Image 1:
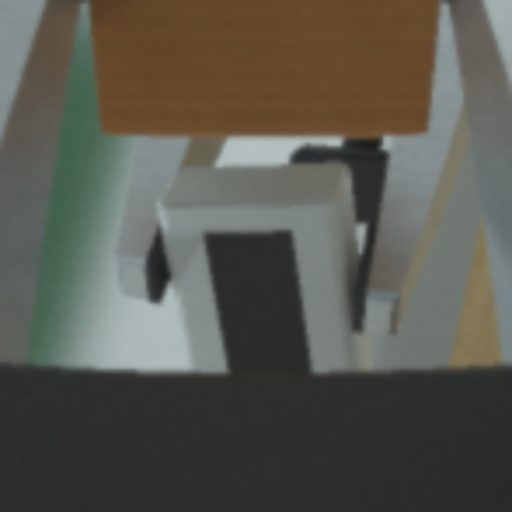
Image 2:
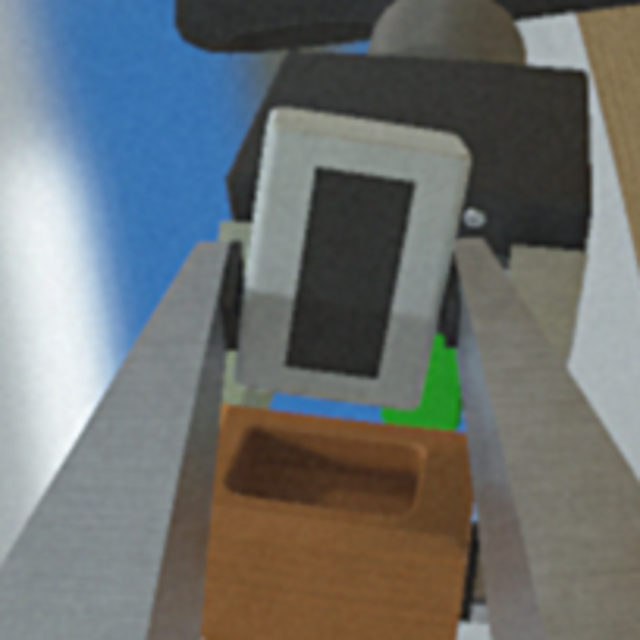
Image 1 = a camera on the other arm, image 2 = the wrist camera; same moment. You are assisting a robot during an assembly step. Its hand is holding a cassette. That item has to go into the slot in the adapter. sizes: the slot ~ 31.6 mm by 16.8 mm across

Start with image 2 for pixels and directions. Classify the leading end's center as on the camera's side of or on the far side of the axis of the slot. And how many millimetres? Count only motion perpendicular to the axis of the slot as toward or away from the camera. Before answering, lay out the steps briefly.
Leading end at x=326, y=379, slot at x=326, y=467
Gap along the axis ≈ 14.7 mm
Pushed straight in, it lands at x=329, y=443
Its miss has a component of 24.2 px away from the camera
Scale that way ≈ 4.09 px/mm
Offset = 24.2 / 4.09 = 5.9 mm
Answer: 5.9 mm to the far side
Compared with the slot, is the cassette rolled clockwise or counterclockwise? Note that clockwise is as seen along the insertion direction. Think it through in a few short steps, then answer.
Across its leading end, its midline runs from x=239, y=367 to x=411, y=391
Matched to the slot, that would run from x=242, y=360 to x=411, y=398
So it's rolled about 11° counterclockwise
Answer: counterclockwise
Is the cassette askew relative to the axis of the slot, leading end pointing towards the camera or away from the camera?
towards
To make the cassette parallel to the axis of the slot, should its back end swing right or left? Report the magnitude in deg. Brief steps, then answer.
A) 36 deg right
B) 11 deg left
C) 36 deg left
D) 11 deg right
Leading end at x=326, y=379
30 mm back along its center line: x=356, y=206
If it were straight, that would be at x=319, y=223
The difference has a component of 38.7 px right
At about 6.67 px/mm, that's 38.7 / 6.67 = 5.8 mm
Its back end leans asin(5.8 / 30) = 11° that way, so its leading end points left
Answer: B
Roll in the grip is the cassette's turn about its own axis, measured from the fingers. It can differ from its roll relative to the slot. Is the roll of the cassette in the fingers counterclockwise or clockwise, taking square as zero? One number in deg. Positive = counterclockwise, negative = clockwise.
1
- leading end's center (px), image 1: x=253, y=182
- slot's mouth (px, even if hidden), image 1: x=257, y=89
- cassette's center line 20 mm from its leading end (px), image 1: x=269, y=286
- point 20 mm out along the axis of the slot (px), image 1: x=258, y=183
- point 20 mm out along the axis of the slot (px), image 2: x=321, y=379
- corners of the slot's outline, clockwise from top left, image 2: x=249, y=423, x=424, y=444, x=411, y=515, x=223, y=490
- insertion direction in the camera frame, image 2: [0.02, 0.84, 0.54]
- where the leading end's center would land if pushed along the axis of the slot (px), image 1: x=252, y=111
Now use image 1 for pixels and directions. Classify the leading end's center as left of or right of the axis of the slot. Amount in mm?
0.8 mm left
